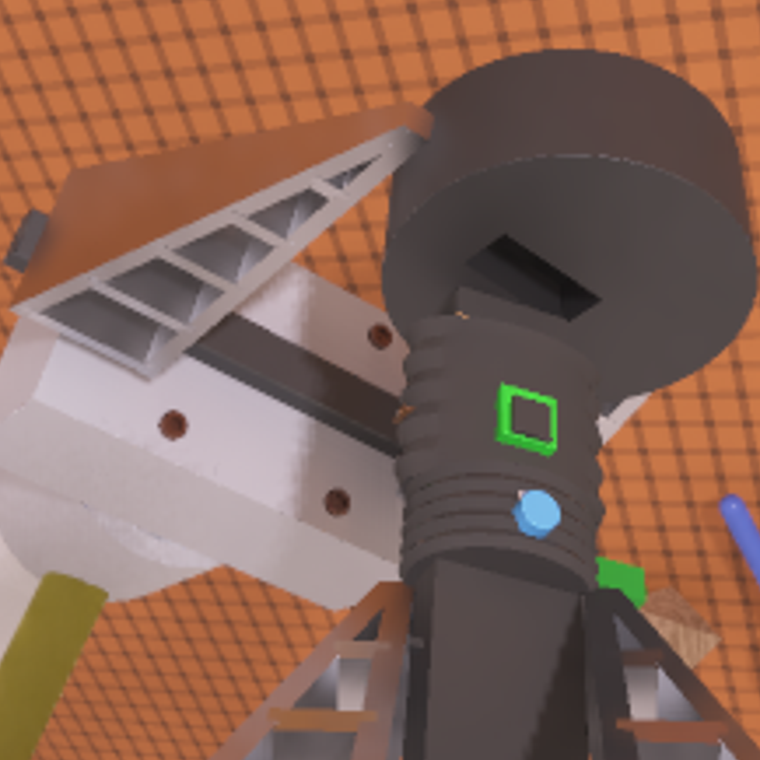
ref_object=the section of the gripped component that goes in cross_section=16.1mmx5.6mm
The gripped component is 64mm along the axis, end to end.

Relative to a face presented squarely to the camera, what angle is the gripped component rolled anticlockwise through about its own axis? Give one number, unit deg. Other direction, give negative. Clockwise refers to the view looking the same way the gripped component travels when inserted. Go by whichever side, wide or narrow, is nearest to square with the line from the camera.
-24
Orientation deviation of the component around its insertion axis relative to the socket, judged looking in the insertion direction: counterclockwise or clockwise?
counterclockwise
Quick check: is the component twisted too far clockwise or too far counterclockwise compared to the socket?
counterclockwise
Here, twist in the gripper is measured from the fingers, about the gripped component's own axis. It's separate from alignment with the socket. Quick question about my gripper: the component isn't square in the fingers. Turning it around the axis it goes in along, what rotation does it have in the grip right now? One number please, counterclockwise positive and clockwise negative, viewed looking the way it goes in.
-24°
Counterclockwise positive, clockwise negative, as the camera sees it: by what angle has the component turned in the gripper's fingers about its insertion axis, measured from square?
-24°
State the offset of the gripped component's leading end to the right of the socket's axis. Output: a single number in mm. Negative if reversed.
-3.9
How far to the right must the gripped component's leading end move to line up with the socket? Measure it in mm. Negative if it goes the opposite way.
3.9
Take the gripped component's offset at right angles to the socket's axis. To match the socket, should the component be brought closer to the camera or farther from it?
Closer
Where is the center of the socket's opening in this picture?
(534, 281)
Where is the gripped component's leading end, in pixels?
(504, 314)
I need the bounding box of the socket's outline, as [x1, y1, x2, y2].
[463, 233, 603, 326]
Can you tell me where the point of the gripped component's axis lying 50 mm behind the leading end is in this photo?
(497, 664)
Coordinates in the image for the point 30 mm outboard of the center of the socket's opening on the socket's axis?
(533, 471)
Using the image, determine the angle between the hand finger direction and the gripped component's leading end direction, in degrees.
28°
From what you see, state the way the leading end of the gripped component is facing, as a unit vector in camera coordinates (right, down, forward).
[0.03, -0.70, 0.71]
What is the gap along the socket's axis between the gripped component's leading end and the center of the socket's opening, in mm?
1.9 mm
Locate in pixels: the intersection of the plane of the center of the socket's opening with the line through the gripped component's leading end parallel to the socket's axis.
(505, 303)
